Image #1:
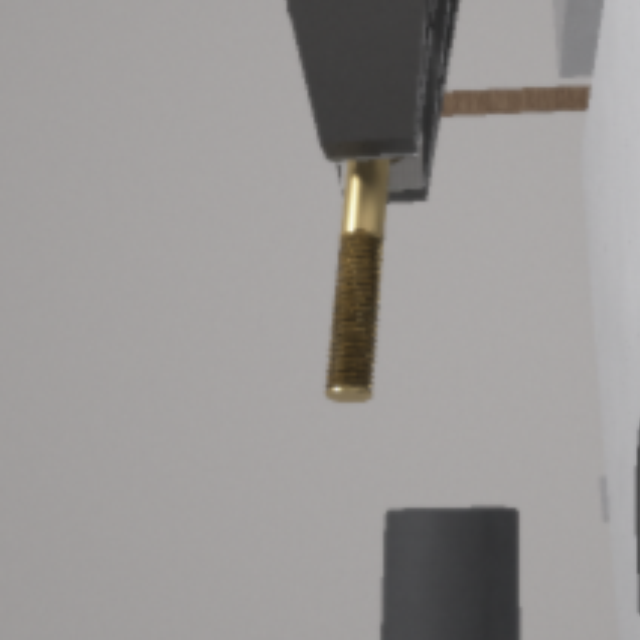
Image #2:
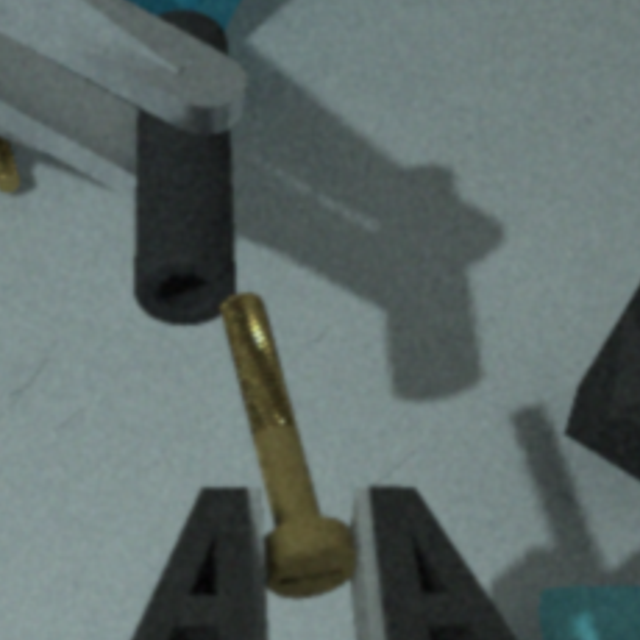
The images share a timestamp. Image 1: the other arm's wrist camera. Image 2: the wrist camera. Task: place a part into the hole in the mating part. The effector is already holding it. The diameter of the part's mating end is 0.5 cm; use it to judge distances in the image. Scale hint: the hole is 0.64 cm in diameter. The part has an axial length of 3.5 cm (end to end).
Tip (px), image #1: [348, 396]
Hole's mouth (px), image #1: [452, 508]
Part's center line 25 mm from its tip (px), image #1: [366, 186]
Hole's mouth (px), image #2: [185, 294]
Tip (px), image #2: [242, 305]
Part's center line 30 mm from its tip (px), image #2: [302, 537]
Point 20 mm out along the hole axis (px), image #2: [186, 428]
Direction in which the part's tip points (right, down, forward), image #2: [-0.19, -0.81, 0.55]
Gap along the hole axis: 11.4 mm
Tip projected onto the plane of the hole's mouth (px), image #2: [239, 230]
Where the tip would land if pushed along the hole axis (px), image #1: [343, 511]
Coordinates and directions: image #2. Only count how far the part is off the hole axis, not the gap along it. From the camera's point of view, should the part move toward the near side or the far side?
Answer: Toward the far side.
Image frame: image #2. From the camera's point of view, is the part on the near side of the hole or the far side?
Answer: The near side.
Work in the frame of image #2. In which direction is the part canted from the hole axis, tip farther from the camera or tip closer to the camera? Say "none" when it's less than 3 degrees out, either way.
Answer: none
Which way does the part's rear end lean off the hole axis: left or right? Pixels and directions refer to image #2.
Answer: Right
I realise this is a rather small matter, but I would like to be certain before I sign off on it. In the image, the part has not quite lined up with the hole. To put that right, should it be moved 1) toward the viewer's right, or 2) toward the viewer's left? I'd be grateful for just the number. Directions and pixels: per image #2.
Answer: 2
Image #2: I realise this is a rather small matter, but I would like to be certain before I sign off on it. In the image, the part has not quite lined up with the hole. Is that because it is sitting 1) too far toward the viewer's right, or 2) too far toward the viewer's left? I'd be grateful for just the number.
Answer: 1
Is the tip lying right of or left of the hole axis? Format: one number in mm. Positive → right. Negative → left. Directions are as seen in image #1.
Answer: -10.4
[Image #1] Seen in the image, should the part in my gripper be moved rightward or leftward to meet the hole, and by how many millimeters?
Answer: Rightward, 10.4 mm
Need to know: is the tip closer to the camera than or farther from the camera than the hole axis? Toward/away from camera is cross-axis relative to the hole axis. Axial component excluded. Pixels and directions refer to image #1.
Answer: Farther
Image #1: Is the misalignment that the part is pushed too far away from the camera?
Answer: Yes
